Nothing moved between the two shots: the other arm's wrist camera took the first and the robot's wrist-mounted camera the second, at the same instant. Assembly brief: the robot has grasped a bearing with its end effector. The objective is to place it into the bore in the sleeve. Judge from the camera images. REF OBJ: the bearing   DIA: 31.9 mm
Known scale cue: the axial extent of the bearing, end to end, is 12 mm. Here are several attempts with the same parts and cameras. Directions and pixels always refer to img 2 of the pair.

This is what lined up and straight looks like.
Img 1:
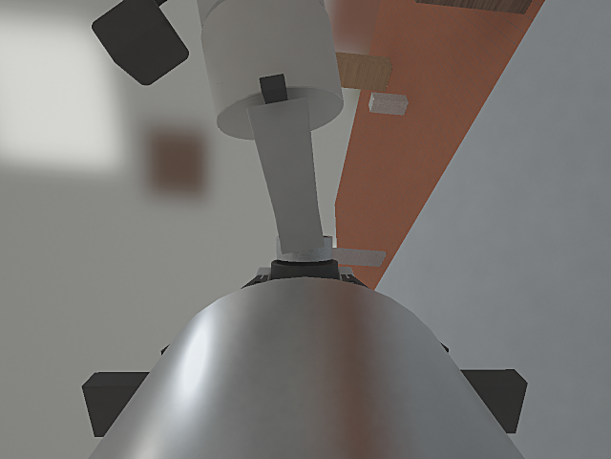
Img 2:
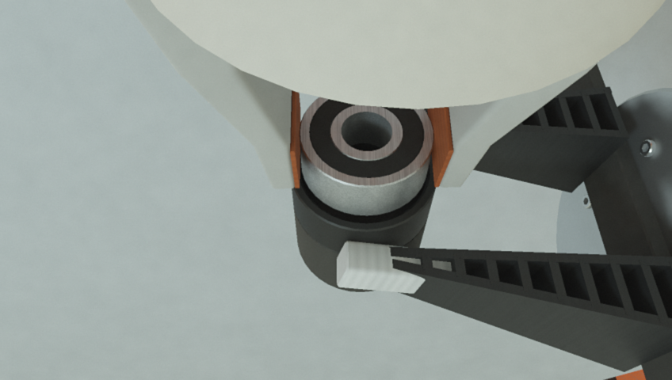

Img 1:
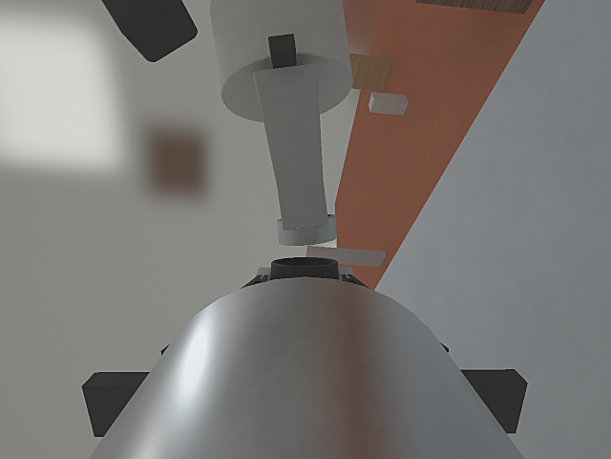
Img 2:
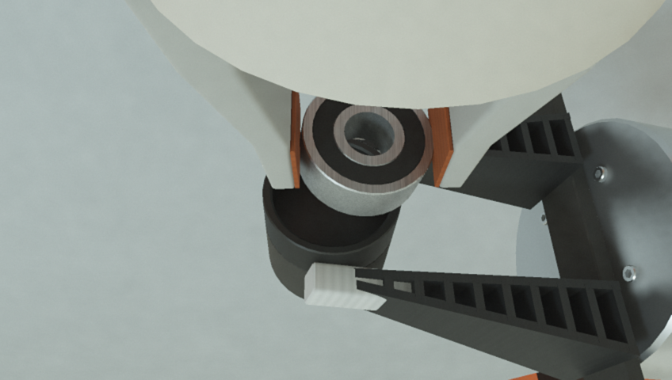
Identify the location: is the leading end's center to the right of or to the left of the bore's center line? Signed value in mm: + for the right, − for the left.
+6.0
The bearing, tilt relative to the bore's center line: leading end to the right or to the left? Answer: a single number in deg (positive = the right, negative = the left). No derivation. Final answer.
-6
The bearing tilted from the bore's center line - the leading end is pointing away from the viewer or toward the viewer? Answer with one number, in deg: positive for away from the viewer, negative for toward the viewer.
+4
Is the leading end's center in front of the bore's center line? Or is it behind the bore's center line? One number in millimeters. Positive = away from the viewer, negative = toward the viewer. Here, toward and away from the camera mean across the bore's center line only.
+2.6
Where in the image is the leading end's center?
(359, 158)
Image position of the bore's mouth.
(332, 190)
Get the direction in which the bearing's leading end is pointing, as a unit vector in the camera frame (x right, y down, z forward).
[-0.15, 0.44, 0.88]
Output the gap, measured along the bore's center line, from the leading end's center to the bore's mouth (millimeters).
12.8 mm

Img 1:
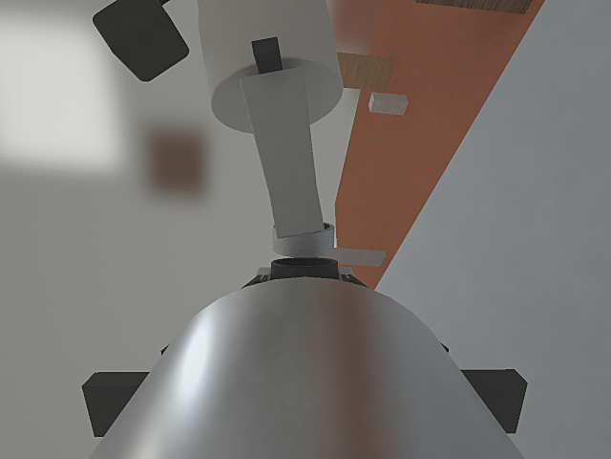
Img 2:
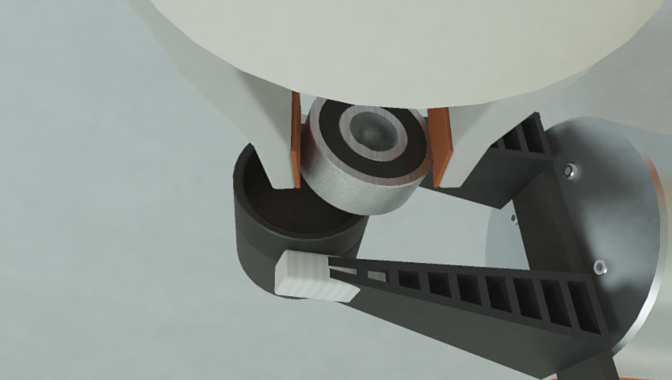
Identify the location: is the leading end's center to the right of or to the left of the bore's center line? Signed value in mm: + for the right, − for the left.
+12.4
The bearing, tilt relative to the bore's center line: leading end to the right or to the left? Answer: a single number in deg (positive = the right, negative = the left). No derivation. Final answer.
-10
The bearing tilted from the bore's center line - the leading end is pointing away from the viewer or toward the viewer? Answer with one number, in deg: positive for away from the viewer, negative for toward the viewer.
-2
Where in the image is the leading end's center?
(357, 161)
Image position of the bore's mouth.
(305, 177)
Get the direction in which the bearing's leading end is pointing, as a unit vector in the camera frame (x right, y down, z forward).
[-0.29, 0.55, 0.78]
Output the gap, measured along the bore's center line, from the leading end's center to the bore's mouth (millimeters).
8.5 mm

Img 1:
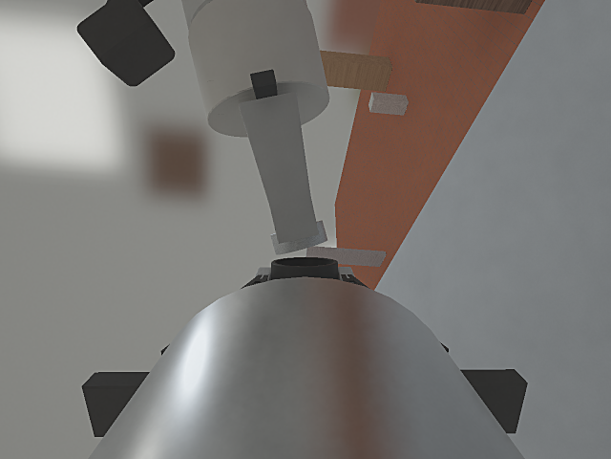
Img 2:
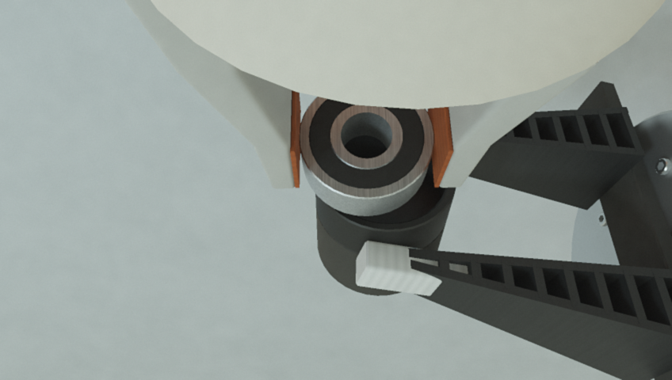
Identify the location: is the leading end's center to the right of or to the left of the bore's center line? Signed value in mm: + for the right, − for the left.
-5.8
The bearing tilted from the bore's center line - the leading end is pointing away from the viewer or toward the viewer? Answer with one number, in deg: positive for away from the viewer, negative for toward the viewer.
+15
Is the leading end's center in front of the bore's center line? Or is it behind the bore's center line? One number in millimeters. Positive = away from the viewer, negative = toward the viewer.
-2.1
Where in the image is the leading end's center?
(364, 156)
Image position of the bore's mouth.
(385, 170)
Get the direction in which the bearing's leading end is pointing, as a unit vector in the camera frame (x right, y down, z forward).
[0.02, 0.36, 0.93]
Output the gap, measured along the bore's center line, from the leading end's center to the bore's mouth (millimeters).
7.5 mm

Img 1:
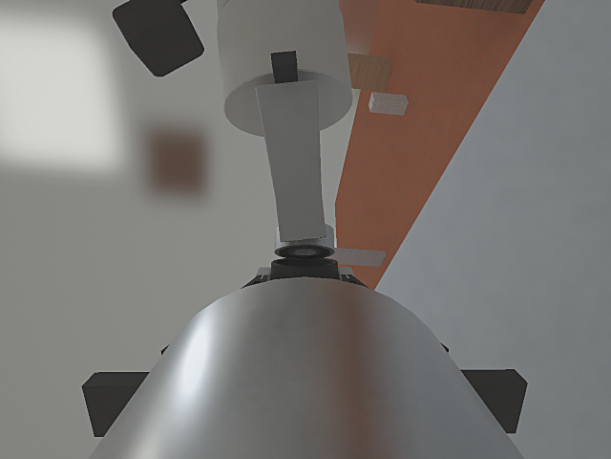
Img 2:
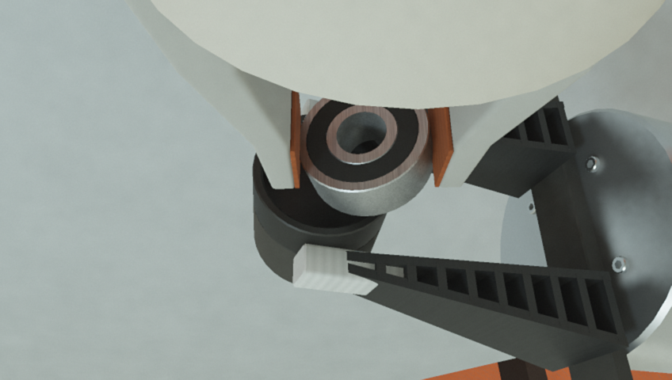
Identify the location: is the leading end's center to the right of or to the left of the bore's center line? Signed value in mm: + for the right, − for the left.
+10.7
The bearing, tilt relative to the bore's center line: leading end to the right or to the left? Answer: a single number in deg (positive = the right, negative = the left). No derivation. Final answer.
+20
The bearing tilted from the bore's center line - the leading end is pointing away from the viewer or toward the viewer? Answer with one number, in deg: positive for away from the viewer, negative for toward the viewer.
+5
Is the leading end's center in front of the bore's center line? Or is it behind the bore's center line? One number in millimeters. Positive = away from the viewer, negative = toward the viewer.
+2.4
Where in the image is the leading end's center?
(371, 159)
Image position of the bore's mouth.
(325, 170)
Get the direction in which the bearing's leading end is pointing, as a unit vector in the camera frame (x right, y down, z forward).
[0.25, 0.48, 0.84]
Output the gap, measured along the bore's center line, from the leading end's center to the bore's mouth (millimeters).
6.1 mm
